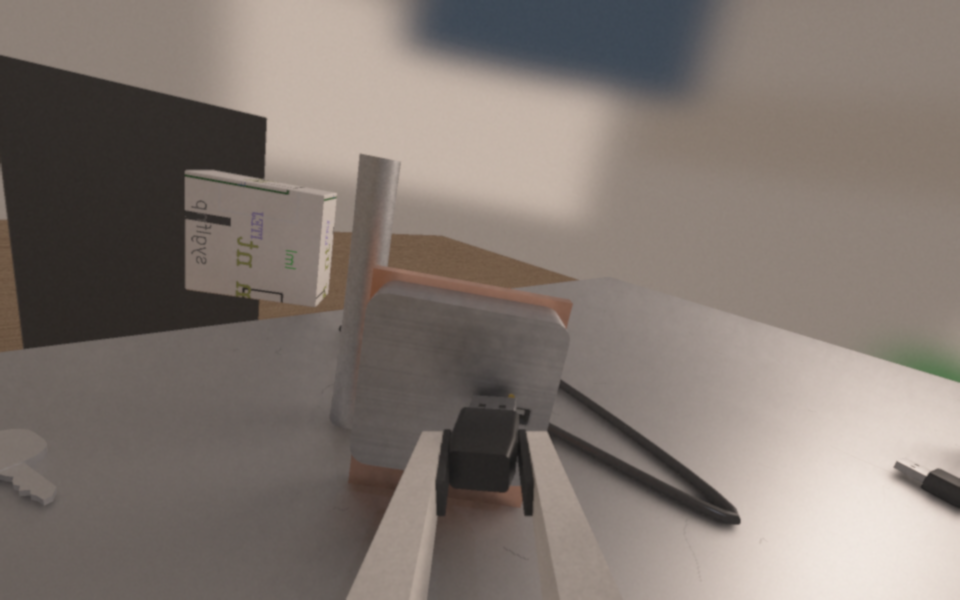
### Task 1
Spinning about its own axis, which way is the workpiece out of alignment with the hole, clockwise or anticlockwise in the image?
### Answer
It's out anticlockwise.

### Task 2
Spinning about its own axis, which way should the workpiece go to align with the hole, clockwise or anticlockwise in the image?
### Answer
It should go clockwise.

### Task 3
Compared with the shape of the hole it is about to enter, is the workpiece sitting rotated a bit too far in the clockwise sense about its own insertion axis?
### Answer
No

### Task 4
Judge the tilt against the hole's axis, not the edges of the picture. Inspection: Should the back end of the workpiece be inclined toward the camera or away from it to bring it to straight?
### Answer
The back end should be inclined 4° away from the camera.

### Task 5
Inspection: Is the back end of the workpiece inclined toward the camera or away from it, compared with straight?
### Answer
The back end is inclined 4° toward the camera.

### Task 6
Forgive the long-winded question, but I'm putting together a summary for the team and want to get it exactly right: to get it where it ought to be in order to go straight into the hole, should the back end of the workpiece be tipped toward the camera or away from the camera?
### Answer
Away

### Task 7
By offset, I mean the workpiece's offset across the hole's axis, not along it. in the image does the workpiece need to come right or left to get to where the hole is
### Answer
right

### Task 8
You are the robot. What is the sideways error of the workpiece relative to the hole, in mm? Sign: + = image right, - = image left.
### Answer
-3 mm

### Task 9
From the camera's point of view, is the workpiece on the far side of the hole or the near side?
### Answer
The near side

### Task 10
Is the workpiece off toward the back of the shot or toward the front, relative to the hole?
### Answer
Toward the front

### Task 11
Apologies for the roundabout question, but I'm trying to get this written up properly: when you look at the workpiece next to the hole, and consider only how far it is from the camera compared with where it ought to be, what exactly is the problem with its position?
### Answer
It's too close to the camera

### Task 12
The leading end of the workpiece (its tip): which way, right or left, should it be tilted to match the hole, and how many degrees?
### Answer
Left, 8°

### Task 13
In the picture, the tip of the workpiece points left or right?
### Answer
right
